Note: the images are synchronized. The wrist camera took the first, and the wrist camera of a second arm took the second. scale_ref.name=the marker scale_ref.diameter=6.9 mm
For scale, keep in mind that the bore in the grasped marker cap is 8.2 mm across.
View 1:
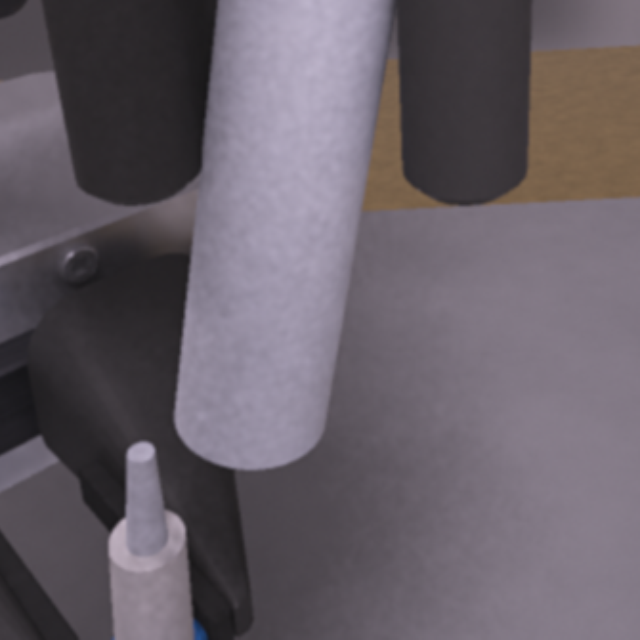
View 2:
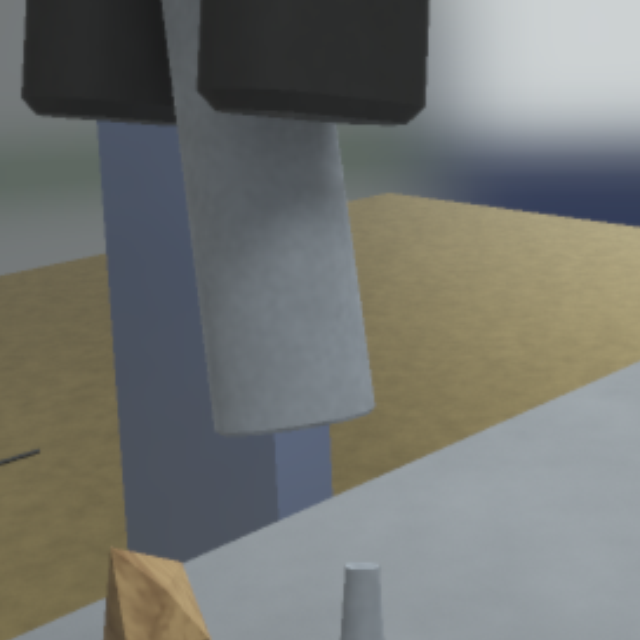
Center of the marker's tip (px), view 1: [141, 452]
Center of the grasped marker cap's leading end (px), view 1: [251, 417]
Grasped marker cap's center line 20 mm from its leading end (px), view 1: [283, 181]
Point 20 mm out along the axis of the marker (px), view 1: [126, 249]
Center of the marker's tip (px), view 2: [362, 566]
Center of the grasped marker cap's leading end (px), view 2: [295, 421]
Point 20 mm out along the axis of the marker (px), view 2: [362, 233]
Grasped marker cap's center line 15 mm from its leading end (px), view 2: [267, 204]
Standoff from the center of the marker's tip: 7.6 mm
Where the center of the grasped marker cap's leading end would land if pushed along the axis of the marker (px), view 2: [295, 536]
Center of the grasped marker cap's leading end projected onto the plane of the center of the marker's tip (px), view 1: [251, 489]
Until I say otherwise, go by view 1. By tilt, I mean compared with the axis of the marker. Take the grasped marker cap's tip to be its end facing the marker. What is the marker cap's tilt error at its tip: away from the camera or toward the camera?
The tip is off by 4° toward the camera.
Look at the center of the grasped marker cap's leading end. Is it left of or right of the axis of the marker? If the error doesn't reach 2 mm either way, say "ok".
Right
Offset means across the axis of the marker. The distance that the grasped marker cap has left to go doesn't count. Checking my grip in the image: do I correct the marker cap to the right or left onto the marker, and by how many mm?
Left, 8.2 mm
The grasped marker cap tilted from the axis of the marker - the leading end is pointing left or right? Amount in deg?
7° left
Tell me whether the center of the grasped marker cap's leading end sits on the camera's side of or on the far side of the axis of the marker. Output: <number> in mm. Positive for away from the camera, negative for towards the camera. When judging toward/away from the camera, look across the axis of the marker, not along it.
-5.2
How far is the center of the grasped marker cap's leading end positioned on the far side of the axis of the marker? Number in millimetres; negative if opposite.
-5.2
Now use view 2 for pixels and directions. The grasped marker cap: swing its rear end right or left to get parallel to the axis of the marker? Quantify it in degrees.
8° right
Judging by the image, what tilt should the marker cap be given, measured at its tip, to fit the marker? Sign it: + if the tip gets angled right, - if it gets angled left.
-8°
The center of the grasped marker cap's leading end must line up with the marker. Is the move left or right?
Right
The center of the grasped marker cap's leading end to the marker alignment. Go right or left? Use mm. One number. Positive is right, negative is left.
4.3
